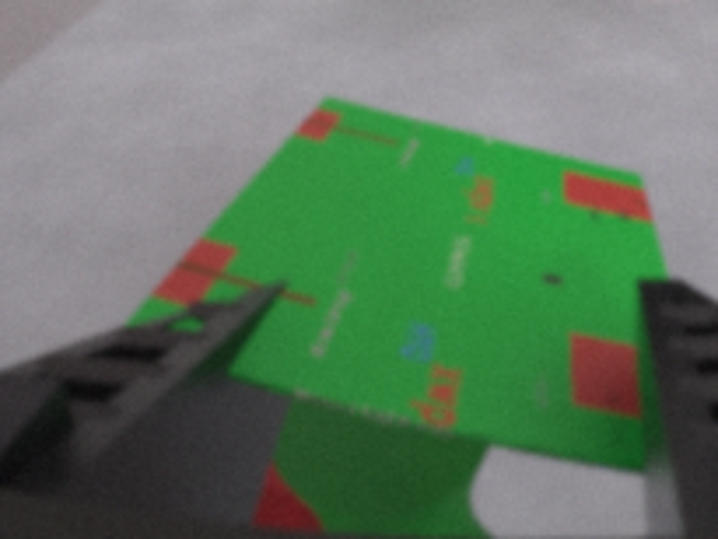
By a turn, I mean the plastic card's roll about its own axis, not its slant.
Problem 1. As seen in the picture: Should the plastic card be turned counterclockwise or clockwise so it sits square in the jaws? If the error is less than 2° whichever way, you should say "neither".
Counterclockwise
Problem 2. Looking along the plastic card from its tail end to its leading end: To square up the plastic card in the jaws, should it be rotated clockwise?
No
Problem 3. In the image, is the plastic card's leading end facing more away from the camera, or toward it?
Away
